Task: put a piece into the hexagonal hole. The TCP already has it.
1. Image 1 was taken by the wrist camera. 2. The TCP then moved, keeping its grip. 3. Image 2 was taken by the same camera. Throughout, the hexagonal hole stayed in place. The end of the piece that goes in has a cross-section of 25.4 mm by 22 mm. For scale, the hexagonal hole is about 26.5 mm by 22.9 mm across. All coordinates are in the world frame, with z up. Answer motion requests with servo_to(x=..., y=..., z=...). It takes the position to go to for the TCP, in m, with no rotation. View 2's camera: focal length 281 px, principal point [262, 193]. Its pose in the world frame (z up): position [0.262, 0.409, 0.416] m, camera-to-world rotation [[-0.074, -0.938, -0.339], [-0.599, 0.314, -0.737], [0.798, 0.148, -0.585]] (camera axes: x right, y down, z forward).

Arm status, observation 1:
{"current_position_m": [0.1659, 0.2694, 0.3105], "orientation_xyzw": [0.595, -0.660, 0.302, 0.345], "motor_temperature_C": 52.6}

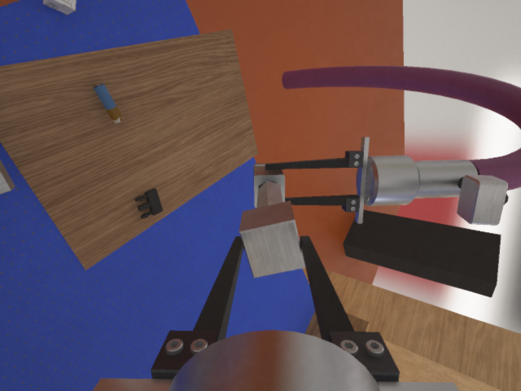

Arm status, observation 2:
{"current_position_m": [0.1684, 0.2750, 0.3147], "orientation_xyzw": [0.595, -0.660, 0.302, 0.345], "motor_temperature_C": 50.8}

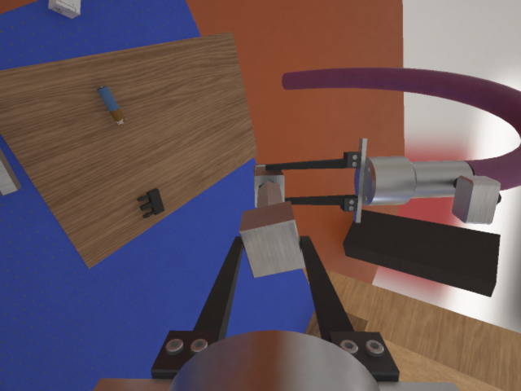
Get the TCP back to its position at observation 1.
servo_to(x=0.1659, y=0.2694, z=0.3105)

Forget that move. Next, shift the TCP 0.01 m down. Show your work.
Now at [0.1684, 0.2750, 0.3147]
Move by [0.0000, 0.0000, -0.0100]
x: 0.1684 + 0.0000 = 0.1684
y: 0.2750 + 0.0000 = 0.2750
z: 0.3147 - 0.0100 = 0.3047
Answer: servo_to(x=0.1684, y=0.2750, z=0.3047)
